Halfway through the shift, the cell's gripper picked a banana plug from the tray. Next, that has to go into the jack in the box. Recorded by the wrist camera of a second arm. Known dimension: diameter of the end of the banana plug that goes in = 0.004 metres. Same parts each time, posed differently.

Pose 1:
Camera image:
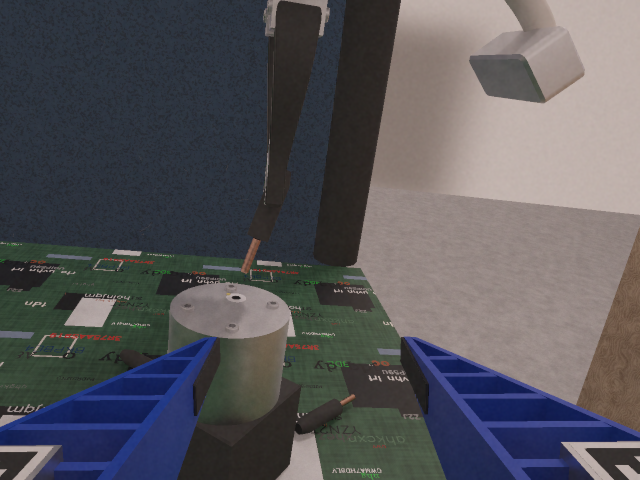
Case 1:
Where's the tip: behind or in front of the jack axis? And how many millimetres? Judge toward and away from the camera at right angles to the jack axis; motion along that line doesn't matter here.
In front, 3 mm
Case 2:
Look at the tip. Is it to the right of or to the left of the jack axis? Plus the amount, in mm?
Right, 3 mm
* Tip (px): (243, 272)

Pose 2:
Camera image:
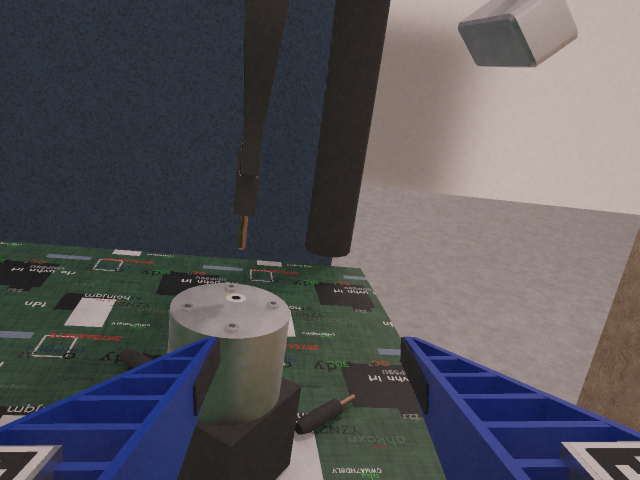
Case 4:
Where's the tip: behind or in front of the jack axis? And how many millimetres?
0 mm
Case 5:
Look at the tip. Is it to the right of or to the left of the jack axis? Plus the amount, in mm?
0 mm
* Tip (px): (240, 248)

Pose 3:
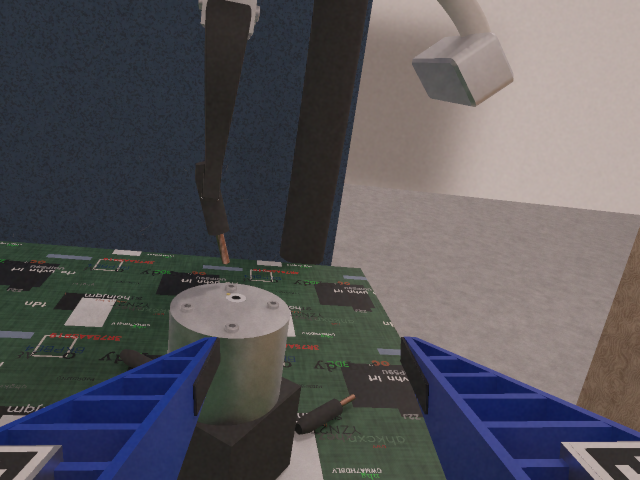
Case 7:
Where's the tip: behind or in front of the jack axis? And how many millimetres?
Behind, 15 mm
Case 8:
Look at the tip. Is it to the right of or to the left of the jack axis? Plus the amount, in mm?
Left, 7 mm
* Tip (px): (226, 263)

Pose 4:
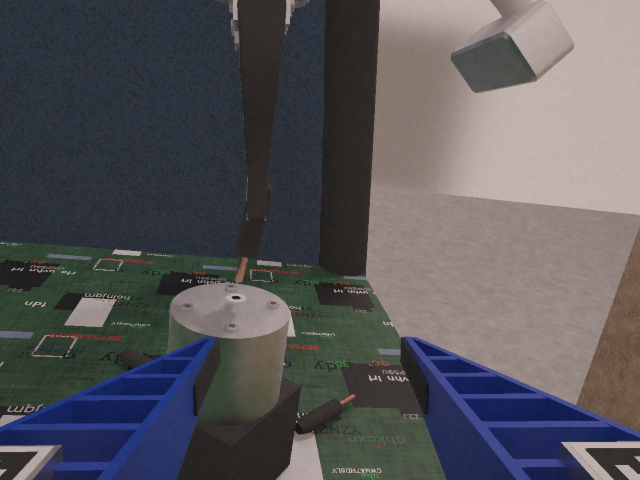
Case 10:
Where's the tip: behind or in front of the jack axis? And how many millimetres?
In front, 4 mm
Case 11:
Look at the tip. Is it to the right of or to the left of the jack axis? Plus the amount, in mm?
0 mm
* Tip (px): (238, 280)

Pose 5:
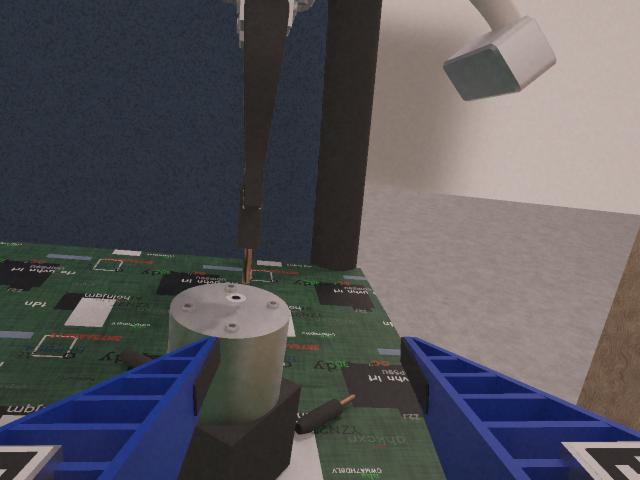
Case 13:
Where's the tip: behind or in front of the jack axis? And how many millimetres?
In front, 6 mm
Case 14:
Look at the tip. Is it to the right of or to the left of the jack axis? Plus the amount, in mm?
Right, 4 mm
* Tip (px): (245, 282)

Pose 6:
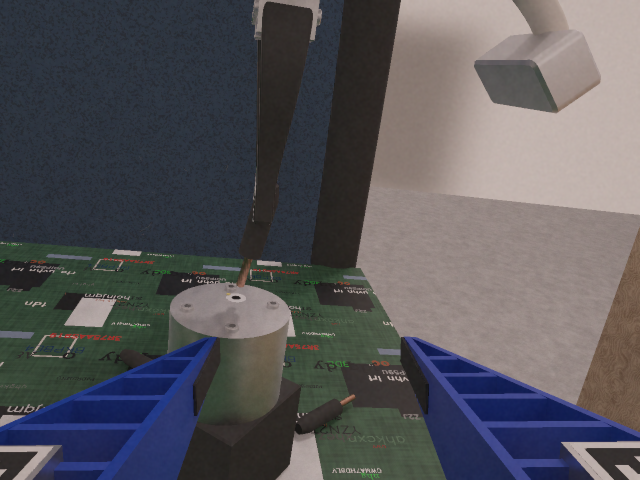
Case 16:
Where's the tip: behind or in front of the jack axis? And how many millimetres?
In front, 8 mm
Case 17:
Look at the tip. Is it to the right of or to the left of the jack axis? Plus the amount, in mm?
Right, 1 mm
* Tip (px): (239, 286)

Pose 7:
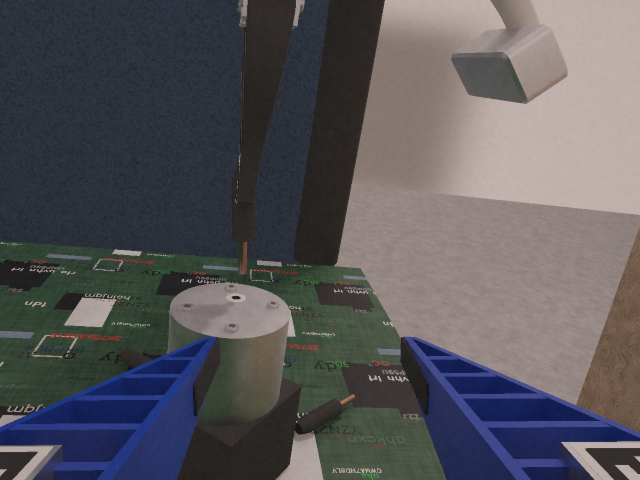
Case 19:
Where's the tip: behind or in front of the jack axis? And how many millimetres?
In front, 2 mm
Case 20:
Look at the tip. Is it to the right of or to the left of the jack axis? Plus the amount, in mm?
Right, 2 mm
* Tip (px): (242, 273)

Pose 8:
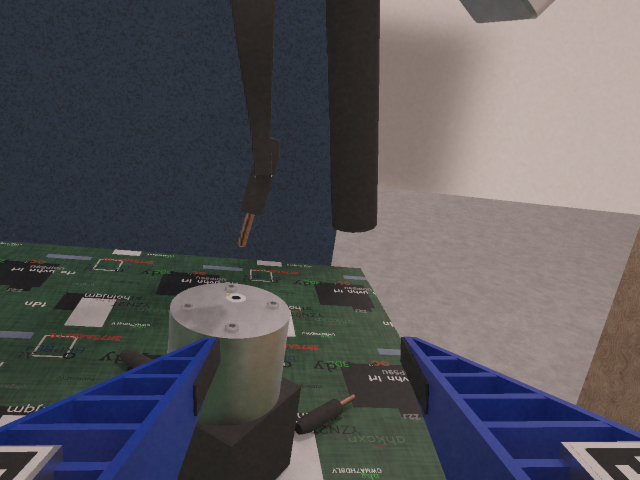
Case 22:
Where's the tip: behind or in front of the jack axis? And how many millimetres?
0 mm
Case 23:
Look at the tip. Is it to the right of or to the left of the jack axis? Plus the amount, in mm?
0 mm
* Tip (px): (240, 245)
